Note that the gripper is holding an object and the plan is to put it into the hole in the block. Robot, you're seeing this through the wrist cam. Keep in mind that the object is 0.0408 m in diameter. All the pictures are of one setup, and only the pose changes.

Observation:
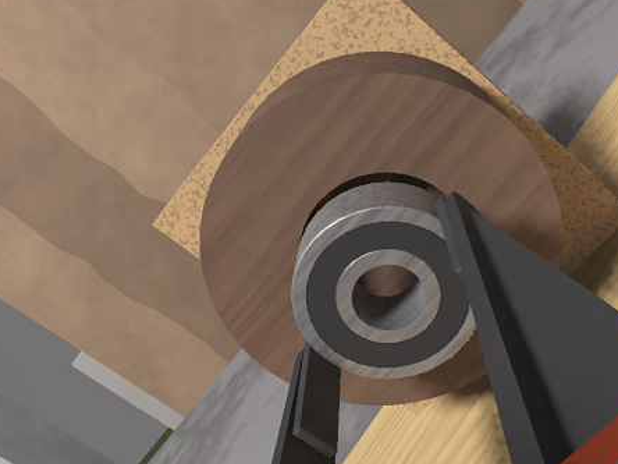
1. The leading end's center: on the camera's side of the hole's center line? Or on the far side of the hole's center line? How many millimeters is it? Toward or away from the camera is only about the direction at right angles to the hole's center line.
Camera's side, 0.1 mm
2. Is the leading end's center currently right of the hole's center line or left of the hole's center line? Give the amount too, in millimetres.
Left, 0.1 mm
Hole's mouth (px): (385,254)

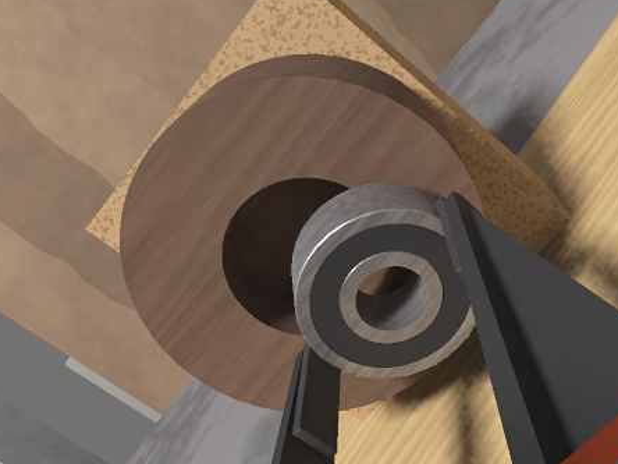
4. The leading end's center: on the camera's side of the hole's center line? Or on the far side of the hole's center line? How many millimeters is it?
Camera's side, 1.4 mm
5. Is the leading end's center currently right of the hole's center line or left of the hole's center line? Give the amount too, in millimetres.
Right, 16.7 mm
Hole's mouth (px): (308,260)

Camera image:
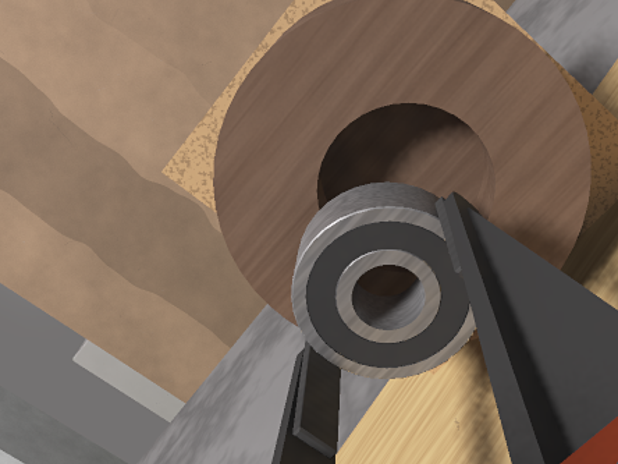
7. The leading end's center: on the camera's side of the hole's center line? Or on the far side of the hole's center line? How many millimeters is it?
Far side, 15.1 mm
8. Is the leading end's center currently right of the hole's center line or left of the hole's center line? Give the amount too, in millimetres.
Left, 6.8 mm
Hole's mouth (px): (406,191)

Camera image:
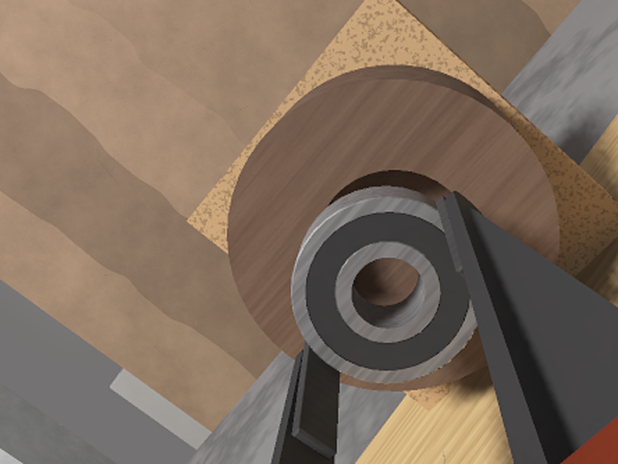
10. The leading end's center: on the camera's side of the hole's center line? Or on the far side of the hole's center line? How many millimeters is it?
Camera's side, 1.3 mm
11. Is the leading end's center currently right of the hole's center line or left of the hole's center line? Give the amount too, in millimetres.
Left, 2.1 mm
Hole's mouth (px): (394,246)

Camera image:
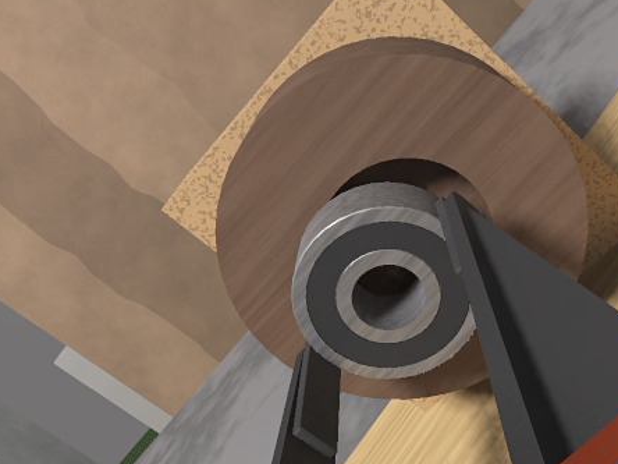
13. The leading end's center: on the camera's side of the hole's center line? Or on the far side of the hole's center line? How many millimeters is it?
Far side, 3.4 mm
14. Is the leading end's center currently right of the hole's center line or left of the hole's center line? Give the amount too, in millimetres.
Left, 5.4 mm
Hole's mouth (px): (406,243)

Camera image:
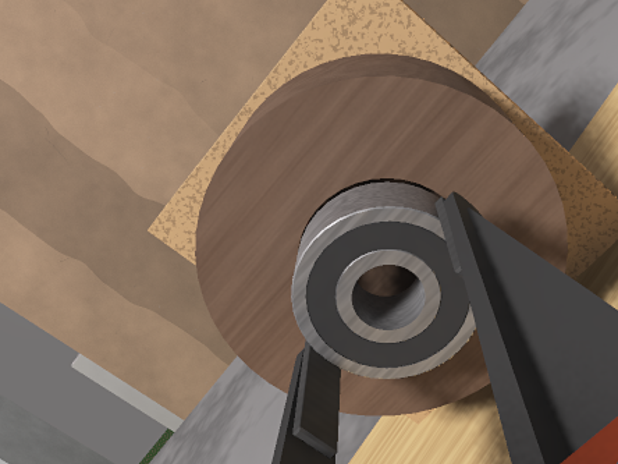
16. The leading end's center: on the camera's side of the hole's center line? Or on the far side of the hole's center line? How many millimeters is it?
0.0 mm
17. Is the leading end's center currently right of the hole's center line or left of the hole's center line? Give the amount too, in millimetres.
0.0 mm
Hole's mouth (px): (385,262)

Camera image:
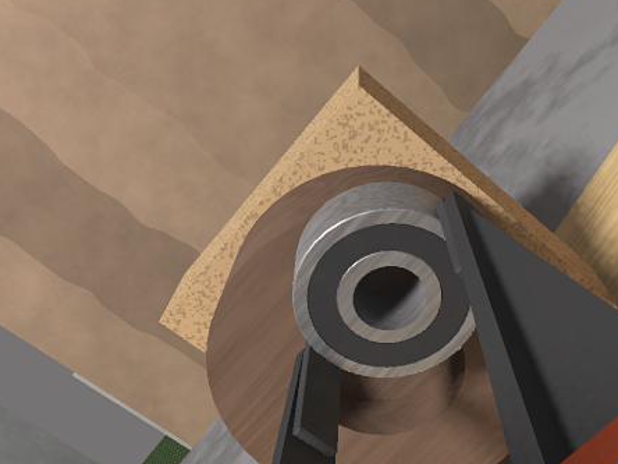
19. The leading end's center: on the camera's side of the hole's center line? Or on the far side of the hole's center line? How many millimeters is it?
Camera's side, 29.7 mm
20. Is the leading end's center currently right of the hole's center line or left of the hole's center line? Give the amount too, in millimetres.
Right, 1.8 mm
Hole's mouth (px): (383,368)

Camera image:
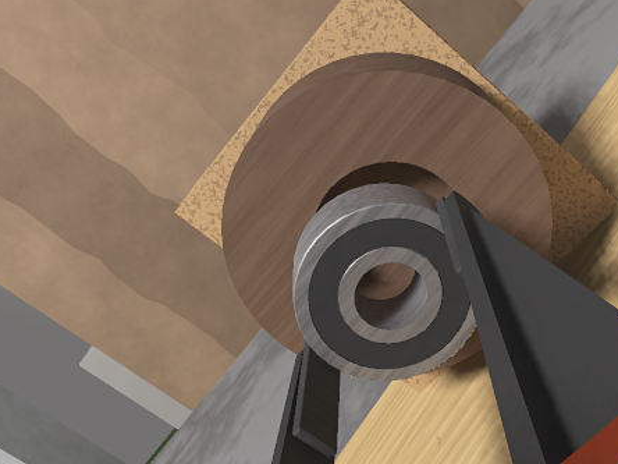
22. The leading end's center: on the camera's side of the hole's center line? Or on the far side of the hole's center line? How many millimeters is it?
Camera's side, 1.8 mm
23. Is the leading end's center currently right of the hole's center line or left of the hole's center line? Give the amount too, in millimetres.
Left, 2.6 mm
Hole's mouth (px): (390,237)
